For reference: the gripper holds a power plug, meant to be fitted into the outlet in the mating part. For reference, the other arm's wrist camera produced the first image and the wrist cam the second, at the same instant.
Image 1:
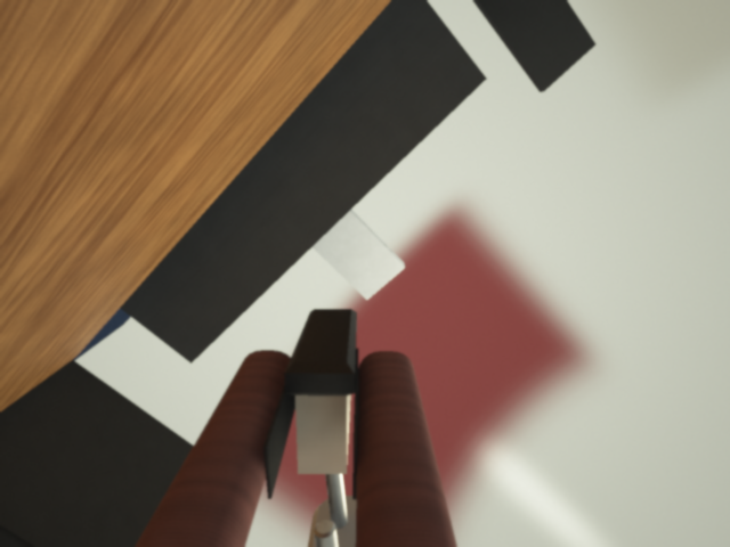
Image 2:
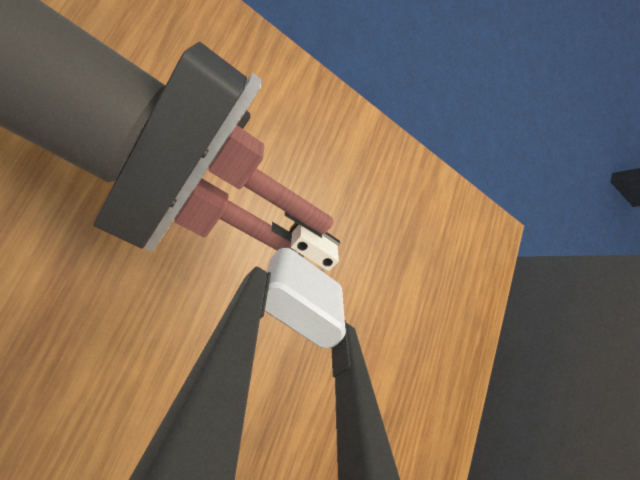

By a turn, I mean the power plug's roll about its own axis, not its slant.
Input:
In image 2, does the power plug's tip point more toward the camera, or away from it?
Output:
away
